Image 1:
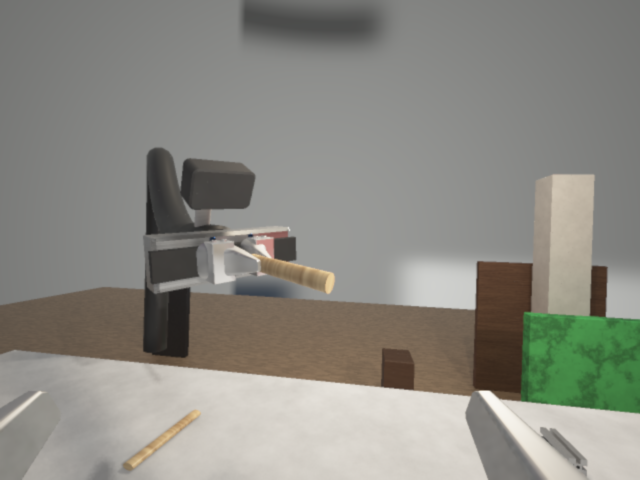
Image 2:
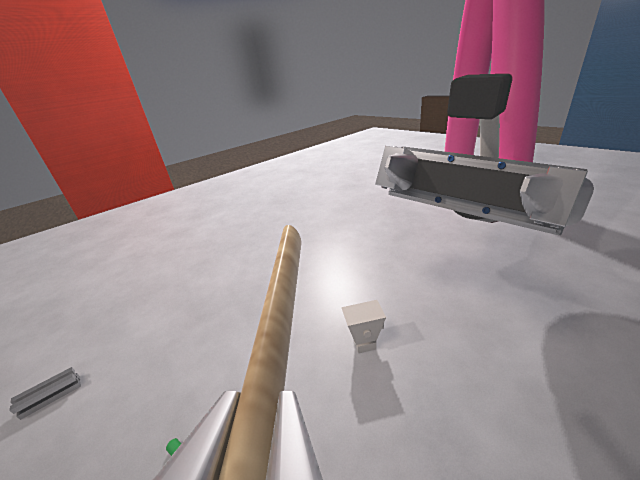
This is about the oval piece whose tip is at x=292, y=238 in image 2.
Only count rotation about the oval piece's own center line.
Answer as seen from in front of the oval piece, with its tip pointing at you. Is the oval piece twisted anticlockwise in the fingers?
no

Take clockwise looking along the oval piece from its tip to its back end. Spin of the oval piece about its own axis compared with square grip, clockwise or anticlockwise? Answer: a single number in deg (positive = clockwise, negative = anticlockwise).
18

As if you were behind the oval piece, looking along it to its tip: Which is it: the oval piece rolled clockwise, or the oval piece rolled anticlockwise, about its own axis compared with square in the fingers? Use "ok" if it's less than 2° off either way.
anticlockwise

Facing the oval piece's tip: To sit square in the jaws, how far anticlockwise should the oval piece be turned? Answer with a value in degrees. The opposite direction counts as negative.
18
